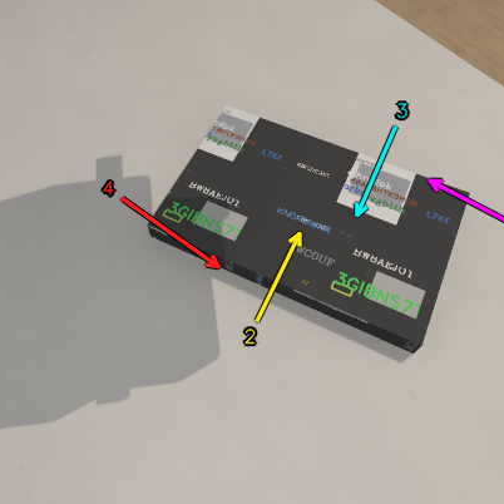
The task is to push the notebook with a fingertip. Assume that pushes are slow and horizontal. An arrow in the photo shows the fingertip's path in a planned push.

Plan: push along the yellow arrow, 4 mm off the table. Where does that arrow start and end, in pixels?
From (257, 320) to (299, 233)

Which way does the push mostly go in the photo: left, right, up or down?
up

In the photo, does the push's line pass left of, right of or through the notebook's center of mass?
Through it

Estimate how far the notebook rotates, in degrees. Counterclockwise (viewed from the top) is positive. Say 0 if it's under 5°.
0
